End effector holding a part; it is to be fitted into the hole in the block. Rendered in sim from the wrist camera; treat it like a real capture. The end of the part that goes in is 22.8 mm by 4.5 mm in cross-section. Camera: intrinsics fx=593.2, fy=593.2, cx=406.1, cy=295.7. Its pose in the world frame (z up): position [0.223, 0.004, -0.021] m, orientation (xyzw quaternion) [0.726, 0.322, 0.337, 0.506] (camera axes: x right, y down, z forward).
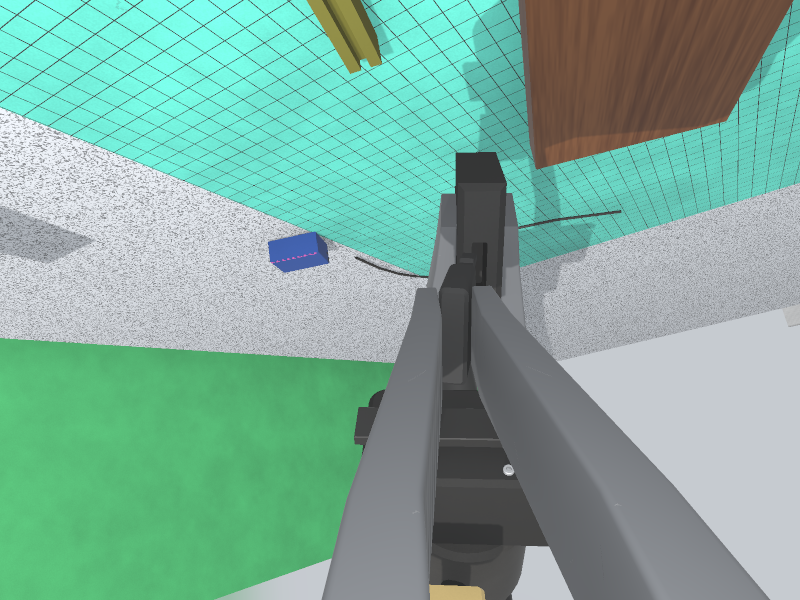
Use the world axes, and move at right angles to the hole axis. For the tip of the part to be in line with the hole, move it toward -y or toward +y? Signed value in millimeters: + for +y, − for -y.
2.8
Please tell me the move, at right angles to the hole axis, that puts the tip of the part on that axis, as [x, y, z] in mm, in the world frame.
[1.8, 2.8, 0.7]
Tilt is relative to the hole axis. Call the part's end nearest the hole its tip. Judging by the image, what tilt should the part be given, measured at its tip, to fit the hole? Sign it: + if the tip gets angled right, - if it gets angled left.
-7°
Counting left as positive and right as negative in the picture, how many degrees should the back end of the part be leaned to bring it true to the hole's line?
-7°
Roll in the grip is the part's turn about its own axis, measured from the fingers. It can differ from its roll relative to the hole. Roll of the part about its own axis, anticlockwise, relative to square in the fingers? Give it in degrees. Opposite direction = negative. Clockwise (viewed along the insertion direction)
-1
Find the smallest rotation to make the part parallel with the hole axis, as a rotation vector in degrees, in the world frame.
[-1, 8, -5]
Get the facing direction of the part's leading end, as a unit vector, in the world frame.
[0.81, -0.22, -0.54]
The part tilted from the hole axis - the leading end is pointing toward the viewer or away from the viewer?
Away
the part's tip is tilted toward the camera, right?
no
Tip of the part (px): (468, 284)
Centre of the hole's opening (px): (478, 276)
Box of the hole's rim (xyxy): [470, 242, 487, 308]
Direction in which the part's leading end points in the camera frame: [0.20, -0.35, 0.91]
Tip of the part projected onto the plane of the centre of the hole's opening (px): (468, 275)
